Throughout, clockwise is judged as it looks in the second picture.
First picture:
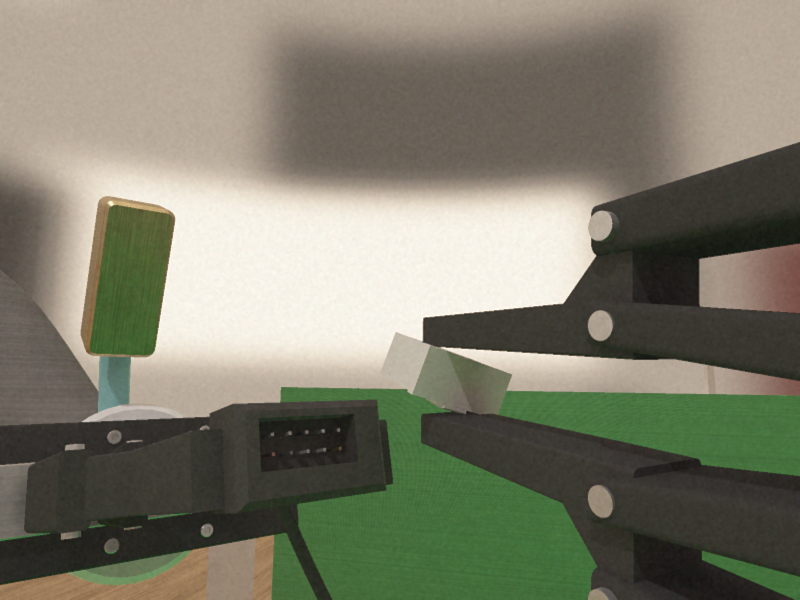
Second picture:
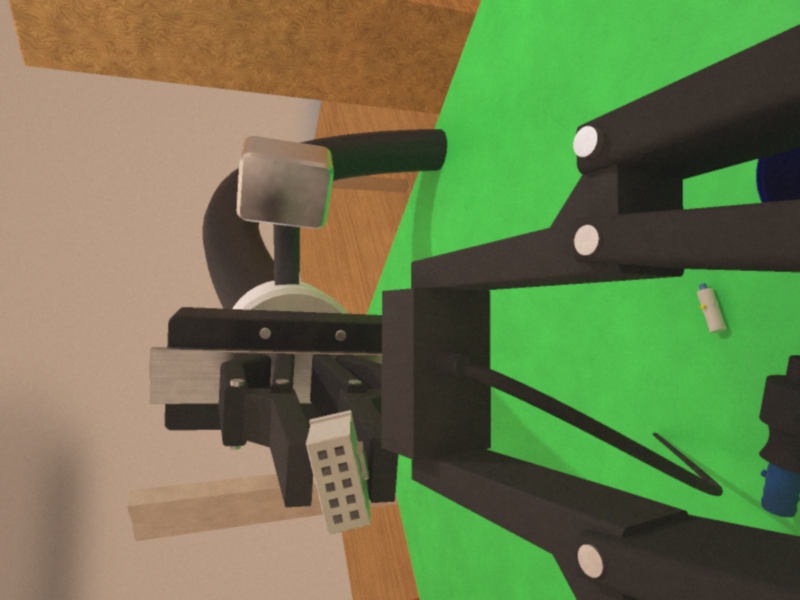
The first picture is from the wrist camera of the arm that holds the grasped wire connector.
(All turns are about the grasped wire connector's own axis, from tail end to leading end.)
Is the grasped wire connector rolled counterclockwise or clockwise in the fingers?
Counterclockwise
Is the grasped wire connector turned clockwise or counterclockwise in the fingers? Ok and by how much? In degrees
Counterclockwise, 16 degrees
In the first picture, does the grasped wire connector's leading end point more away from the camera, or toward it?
Away
